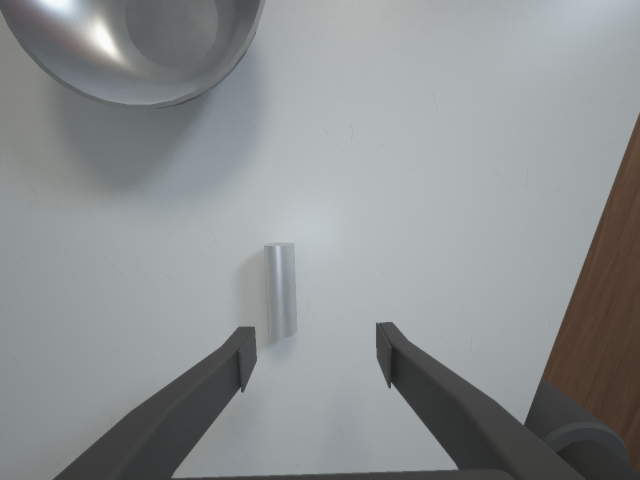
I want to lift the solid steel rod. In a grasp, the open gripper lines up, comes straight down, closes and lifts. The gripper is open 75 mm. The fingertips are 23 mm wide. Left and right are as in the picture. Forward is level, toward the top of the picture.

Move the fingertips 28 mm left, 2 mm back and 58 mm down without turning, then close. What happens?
It's held firmly, and lifts cleanly.
